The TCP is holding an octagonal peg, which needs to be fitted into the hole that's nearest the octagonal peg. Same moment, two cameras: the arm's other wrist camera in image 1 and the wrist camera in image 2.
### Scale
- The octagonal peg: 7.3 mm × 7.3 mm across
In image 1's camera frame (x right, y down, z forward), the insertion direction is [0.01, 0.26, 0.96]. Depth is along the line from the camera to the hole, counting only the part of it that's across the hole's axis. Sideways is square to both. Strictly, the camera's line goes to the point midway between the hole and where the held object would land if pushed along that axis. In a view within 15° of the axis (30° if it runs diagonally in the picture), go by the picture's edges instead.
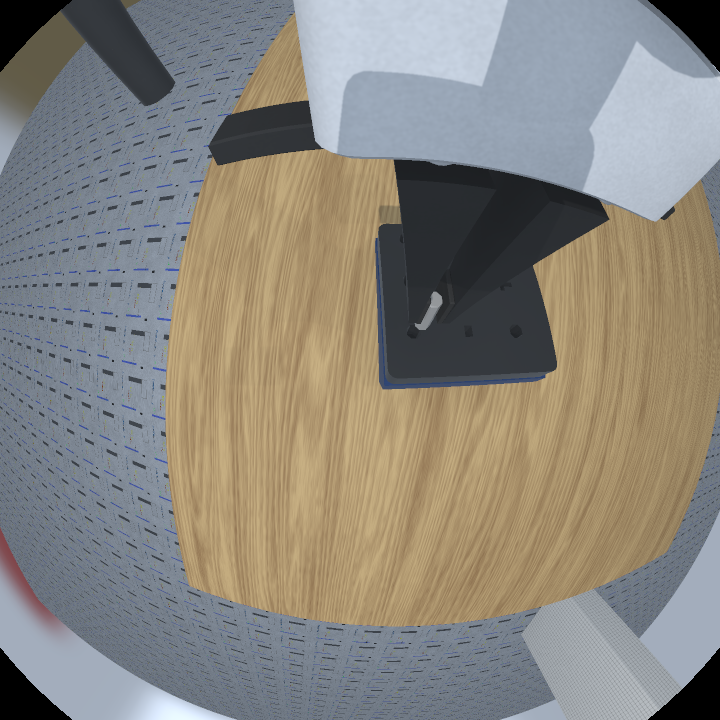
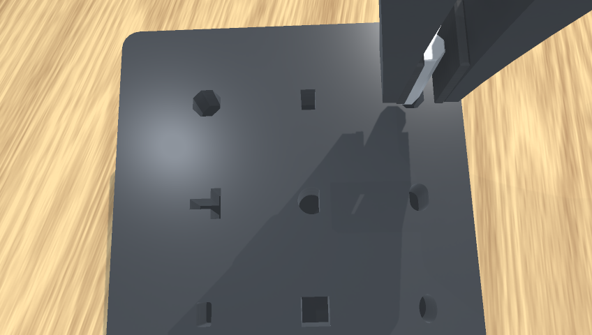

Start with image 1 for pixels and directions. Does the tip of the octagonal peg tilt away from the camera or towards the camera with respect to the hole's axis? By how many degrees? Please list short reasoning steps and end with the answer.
If it were straight, the octagonal peg would be seen about 25° from end-on
It's seen about 24° from end-on
Its back end leans 25 - 24 = 1° towards the camera, so its tip points away from the camera
So: away, 1°
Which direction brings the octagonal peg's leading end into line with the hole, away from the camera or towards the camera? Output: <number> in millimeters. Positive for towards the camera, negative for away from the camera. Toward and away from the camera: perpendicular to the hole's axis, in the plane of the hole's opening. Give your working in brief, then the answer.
Image 1: tip at (421,323), hole at (413,331)
Image 2: tip at (405,92), hole at (410,95)
Let g be the gap along the axis, d the offset away from image 1's camera, and s the offset to the right in image 1
s ≈ 1.8 mm
In image 1 it looks 5.4 mm out along the axis: 0.4 g + 0.92 d - 0.01 s = 5.4
In image 2 it looks 0.2 mm out along the axis: 0.4 g - 0.92 d - 0.02 s = 0.2
Solving: g = 7.1 mm, d = 2.8 mm
So: 2.8
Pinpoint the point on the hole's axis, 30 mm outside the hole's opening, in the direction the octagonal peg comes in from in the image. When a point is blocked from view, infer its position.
(425,306)
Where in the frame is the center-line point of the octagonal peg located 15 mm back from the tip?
(427,311)
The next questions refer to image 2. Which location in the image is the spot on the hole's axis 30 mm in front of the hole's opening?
(435,50)
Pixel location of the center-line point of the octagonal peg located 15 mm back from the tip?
(417,69)
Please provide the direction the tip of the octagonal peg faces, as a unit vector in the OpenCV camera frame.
[0.02, 0.24, 0.97]
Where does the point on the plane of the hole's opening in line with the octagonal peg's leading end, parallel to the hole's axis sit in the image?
(401,101)
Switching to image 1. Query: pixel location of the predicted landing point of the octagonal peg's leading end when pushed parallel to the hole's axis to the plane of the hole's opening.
(419,328)
